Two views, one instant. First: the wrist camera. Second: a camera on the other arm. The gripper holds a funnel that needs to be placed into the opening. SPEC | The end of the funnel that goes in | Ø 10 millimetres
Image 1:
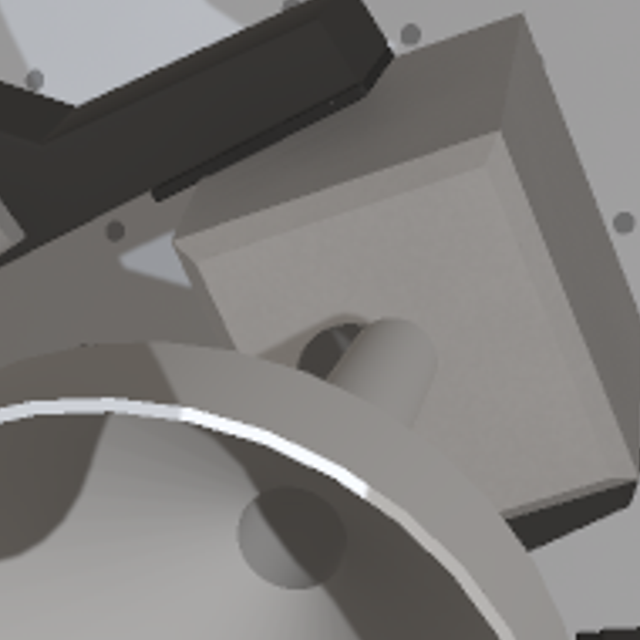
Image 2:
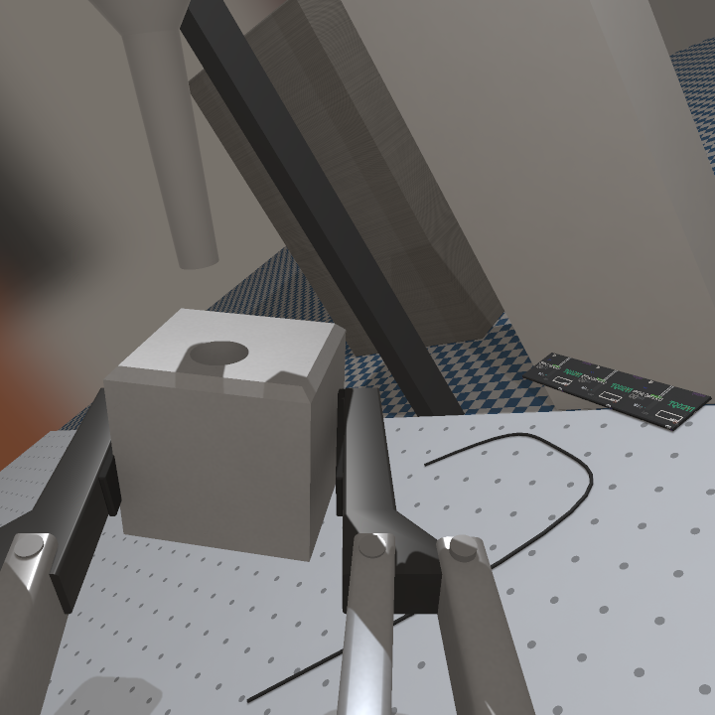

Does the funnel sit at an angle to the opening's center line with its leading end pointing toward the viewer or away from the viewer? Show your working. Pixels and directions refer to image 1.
If it were straight, the funnel would be seen about 27° from end-on
It's seen about 21° from end-on
Its tail end leans 27 - 21 = 6° toward the viewer, so its leading end points away from the viewer
Answer: Away
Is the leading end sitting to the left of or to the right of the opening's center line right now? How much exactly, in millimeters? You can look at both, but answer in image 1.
Right, 3.3 mm
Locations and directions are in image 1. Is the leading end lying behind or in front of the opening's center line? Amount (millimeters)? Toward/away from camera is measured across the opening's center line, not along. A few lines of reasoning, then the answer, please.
Image 1: leading end at (394, 359), opening at (354, 376)
Image 2: leading end at (199, 263), opening at (219, 352)
Let g be the gap along the axis, d the offset away from image 1's camera, and s the offset to the right in image 1
s ≈ 3.3 mm
In image 1 it looks -2.5 mm out along the axis: 0.46 g + 0.89 d - 0.01 s = -2.5
In image 2 it looks 18.2 mm out along the axis: 0.91 g - 0.35 d + 0.23 s = 18.2
Solving: g = 15.1 mm, d = -10.6 mm
Answer: In front, 10.6 mm
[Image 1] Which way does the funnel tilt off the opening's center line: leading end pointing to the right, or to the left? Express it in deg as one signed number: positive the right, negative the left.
6
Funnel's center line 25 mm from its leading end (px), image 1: (338, 456)
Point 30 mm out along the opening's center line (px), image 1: (312, 526)
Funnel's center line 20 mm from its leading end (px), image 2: (177, 161)
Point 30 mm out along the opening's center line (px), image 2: (211, 201)
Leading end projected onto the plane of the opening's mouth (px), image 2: (203, 332)
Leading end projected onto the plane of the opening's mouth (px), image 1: (411, 291)
